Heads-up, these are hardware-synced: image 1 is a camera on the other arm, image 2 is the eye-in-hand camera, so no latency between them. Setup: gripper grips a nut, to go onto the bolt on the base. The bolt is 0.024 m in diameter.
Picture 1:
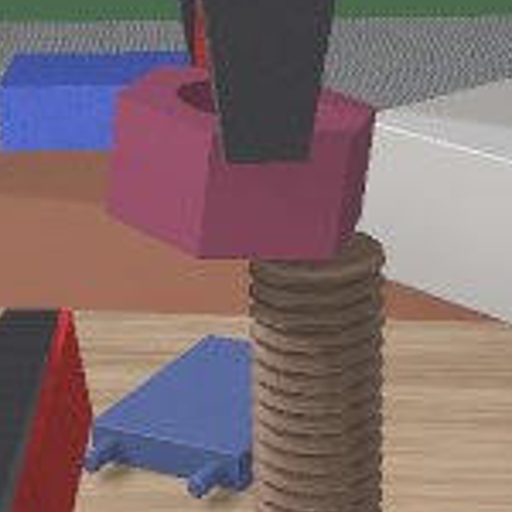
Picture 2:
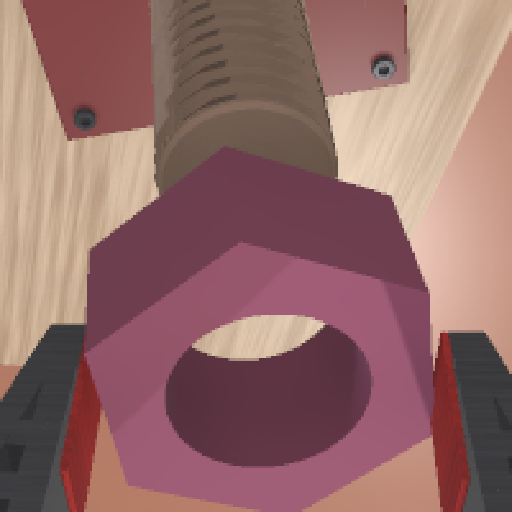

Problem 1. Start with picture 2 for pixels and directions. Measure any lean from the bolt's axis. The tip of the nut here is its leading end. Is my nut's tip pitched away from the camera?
Yes.

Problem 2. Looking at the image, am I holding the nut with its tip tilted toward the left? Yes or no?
Yes

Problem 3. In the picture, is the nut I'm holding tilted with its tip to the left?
Yes

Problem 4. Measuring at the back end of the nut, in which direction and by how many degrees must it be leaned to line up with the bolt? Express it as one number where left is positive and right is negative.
+2°

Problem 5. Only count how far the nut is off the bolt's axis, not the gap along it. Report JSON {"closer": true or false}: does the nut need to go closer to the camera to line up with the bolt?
{"closer": true}

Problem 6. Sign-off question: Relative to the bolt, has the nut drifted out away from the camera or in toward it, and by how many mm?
Out away from the camera, 13.6 mm

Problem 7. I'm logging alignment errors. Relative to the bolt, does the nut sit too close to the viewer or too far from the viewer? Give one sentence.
It sits too far from the viewer.

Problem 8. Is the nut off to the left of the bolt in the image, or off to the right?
It's off to the left.
